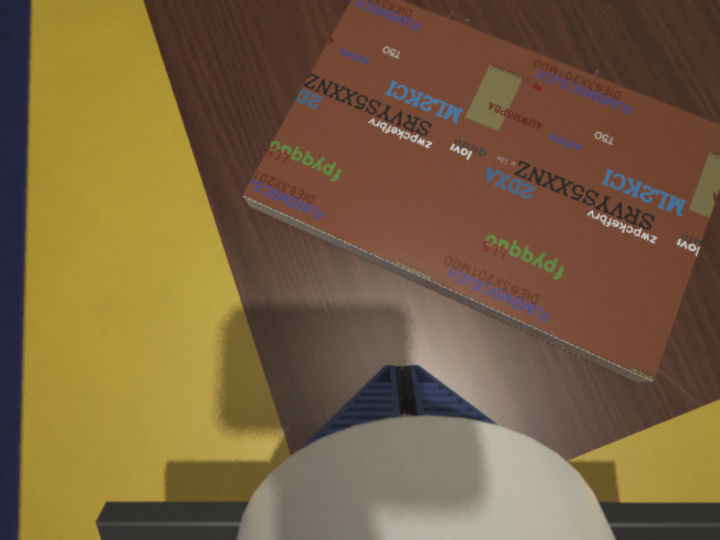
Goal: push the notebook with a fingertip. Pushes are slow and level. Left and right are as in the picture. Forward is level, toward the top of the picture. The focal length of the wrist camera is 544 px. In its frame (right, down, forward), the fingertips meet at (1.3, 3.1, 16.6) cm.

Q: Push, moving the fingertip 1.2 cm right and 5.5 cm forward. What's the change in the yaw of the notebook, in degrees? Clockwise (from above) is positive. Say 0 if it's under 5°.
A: 9

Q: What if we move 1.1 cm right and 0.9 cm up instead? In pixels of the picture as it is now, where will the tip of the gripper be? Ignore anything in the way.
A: (442, 371)
